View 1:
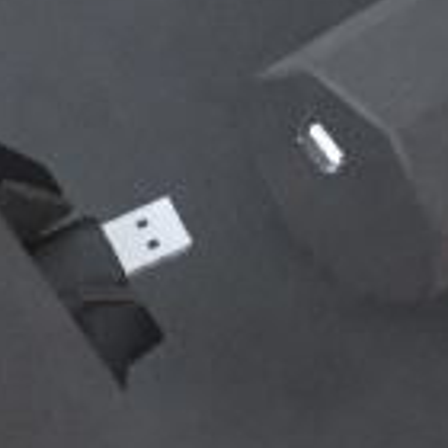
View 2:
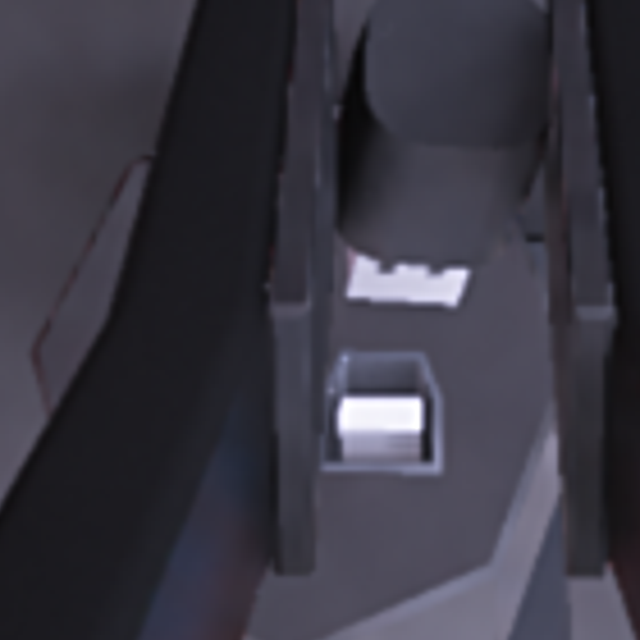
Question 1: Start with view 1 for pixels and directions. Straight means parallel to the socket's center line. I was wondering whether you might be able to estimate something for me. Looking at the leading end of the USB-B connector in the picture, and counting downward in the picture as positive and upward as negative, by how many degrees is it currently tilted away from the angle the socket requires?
+8°

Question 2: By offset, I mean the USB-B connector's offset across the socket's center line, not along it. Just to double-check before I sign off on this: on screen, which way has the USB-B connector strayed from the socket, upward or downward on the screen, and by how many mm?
Upward, 1.7 mm

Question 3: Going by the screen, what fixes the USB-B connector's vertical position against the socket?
Bring it lower

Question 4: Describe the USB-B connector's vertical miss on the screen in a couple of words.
Too far up

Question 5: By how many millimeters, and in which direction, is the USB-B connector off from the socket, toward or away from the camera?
2.5 mm away from the camera

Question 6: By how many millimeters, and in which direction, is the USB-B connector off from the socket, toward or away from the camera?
2.5 mm away from the camera

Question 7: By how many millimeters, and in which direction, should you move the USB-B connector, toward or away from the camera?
2.5 mm toward the camera
